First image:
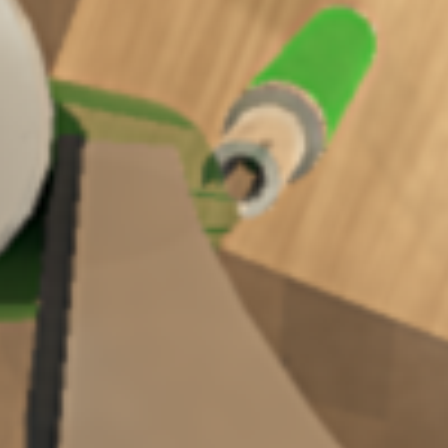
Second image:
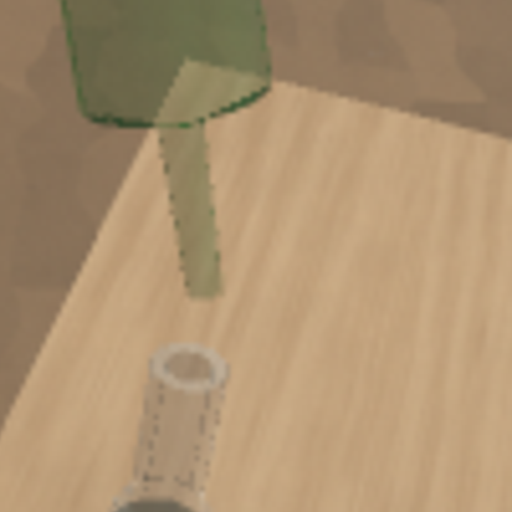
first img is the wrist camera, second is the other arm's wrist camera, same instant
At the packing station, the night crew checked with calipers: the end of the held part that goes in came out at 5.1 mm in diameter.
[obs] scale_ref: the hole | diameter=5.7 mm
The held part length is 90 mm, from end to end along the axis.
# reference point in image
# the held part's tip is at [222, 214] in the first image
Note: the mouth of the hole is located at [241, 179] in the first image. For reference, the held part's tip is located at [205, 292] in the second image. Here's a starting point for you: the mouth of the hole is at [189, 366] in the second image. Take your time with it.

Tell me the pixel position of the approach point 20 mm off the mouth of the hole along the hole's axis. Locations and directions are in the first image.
[208, 223]

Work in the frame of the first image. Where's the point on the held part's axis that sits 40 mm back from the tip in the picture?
[35, 198]

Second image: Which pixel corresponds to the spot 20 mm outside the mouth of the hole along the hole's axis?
[214, 226]

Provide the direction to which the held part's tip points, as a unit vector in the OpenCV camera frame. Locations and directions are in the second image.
[0.17, 0.85, 0.49]

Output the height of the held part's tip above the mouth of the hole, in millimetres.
11.7 mm

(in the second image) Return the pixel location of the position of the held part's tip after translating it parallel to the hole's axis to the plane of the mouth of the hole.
[190, 373]

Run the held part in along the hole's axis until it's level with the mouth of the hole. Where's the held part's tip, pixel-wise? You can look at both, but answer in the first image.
[240, 188]

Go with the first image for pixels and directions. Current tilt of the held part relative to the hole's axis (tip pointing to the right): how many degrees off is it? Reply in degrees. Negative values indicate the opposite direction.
13

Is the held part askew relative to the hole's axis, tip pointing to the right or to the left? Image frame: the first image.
Right

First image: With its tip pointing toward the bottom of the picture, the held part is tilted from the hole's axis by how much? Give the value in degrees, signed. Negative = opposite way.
15

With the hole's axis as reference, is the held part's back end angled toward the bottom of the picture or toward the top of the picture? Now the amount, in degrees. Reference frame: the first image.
Up, 15°
